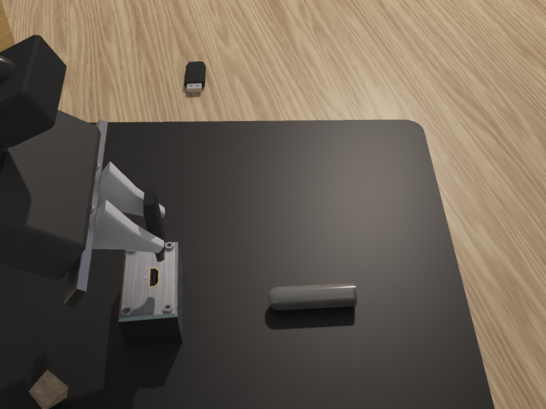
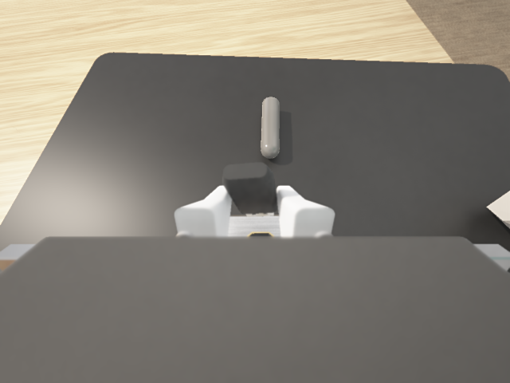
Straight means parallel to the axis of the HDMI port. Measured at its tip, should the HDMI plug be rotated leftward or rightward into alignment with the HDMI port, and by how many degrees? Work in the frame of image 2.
Leftward, 6.6°
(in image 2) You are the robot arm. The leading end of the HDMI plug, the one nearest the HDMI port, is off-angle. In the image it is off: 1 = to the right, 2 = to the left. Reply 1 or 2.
1
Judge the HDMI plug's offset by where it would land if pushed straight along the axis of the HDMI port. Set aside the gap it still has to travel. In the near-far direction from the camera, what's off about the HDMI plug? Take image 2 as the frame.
It's too far from the camera.
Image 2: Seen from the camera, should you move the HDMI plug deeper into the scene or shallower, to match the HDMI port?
Shallower
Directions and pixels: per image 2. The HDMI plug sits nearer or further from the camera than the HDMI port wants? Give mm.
Further, 7.6 mm.
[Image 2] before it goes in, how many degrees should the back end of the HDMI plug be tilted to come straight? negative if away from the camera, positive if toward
-1.6°
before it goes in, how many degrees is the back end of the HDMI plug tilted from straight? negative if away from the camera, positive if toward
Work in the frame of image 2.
+1.6°
